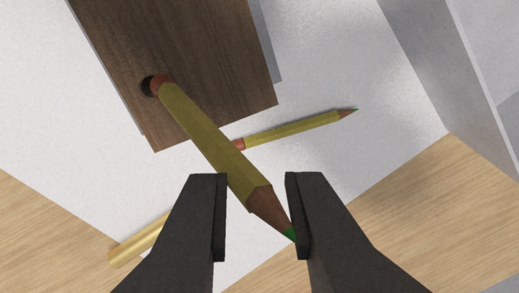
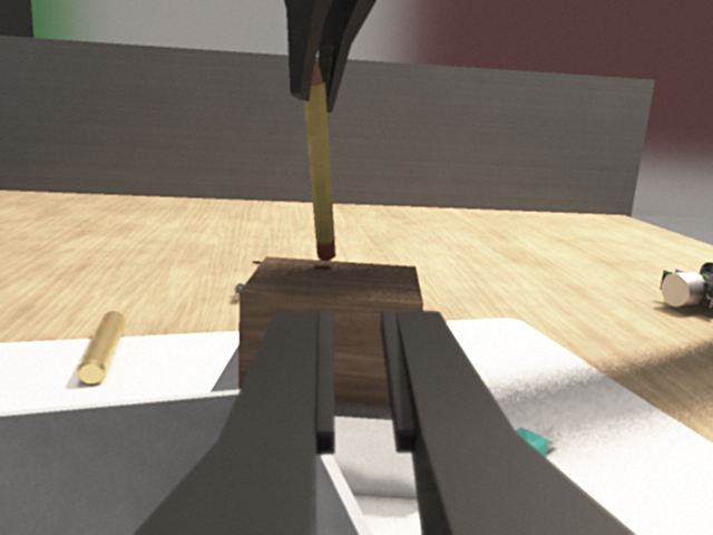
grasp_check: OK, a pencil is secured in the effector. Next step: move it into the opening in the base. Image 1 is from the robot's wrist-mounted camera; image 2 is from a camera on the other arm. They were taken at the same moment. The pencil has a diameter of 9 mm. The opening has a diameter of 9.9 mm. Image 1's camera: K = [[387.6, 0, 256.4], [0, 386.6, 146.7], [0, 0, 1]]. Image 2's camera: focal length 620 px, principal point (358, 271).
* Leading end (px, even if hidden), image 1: (160, 83)
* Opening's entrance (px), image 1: (153, 87)
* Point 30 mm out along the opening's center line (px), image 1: (154, 121)
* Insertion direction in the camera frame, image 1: [-0.23, -0.51, 0.83]
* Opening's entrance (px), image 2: (321, 266)
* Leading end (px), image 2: (326, 257)
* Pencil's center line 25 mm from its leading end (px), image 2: (322, 207)
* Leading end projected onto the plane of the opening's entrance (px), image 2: (326, 269)
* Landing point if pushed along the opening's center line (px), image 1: (160, 78)

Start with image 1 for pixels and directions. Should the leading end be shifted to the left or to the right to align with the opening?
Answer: Left

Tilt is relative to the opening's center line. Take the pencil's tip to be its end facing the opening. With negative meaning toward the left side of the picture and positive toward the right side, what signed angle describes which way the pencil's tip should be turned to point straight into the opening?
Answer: +15°

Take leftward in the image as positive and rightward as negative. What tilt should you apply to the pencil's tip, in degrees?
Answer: -15°

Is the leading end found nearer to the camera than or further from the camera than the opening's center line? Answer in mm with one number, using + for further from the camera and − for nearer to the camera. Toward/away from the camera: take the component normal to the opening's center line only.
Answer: -3.9

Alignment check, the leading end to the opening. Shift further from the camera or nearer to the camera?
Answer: Further

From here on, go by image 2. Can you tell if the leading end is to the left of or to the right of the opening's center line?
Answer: Right

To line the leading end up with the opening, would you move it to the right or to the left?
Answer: Left
